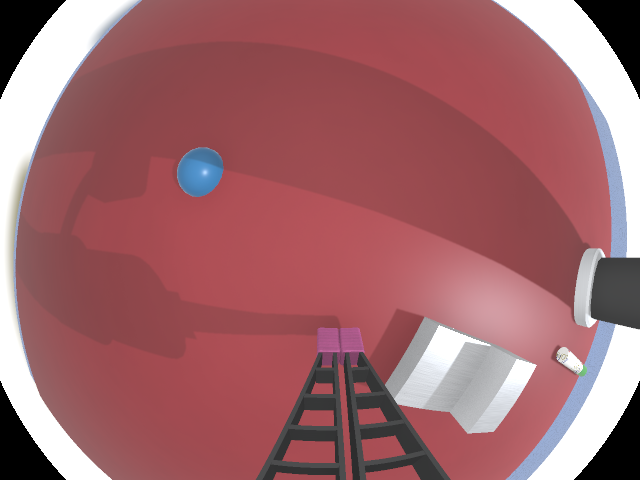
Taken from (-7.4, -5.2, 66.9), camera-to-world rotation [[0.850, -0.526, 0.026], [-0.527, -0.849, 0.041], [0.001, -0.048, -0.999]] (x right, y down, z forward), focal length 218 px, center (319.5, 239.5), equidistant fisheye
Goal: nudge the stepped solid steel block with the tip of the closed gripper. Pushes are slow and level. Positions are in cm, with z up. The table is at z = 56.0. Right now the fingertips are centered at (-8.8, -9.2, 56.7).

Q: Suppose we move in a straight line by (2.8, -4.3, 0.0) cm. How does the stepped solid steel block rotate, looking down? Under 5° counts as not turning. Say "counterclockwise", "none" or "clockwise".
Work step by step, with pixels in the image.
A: The push goes from (338, 335) to (420, 363).
In the image, it goes mostly right.
The center of mass is at (469, 379). Projected to the push's height, it's at (463, 374).
The push's line passes through the center of mass.
Pushing right, through the center of mass, slides it with almost no turn.
Answer: none

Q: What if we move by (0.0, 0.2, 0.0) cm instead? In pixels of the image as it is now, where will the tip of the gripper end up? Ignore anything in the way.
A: (336, 332)

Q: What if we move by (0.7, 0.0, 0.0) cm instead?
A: (349, 328)

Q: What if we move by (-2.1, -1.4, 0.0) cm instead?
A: (317, 374)

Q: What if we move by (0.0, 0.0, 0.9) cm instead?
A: (339, 342)
